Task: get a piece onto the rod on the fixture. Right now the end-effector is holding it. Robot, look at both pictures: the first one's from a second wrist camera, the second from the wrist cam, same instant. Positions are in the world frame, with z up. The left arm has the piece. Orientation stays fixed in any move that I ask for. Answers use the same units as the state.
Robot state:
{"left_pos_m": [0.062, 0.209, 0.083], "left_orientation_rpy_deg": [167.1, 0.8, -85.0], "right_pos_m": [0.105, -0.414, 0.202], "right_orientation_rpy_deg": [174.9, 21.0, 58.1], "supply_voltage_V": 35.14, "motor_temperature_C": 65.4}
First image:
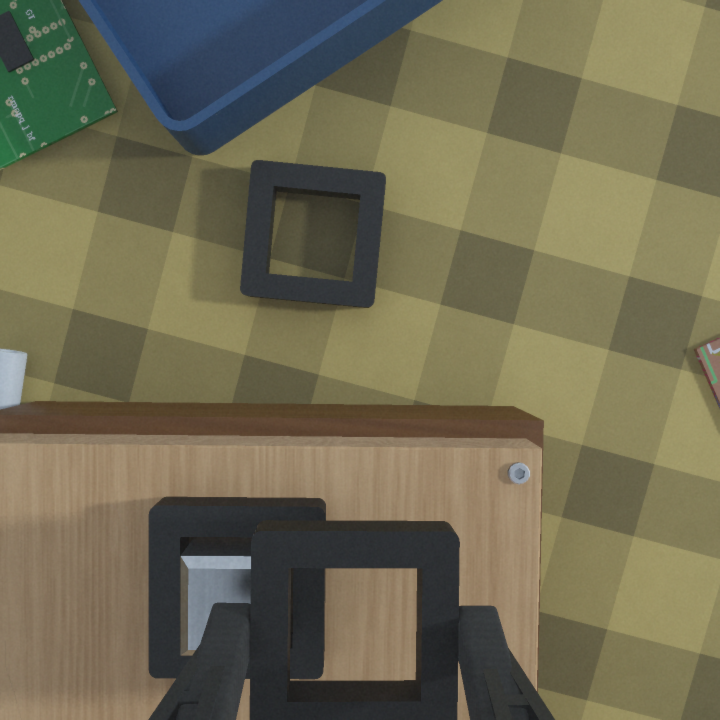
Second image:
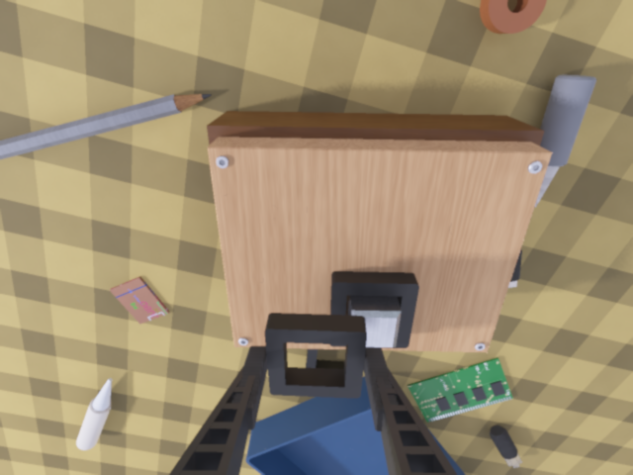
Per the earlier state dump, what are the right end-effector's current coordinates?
[0.105, -0.414, 0.202]
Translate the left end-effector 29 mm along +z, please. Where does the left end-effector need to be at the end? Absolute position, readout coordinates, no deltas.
[0.062, 0.209, 0.112]
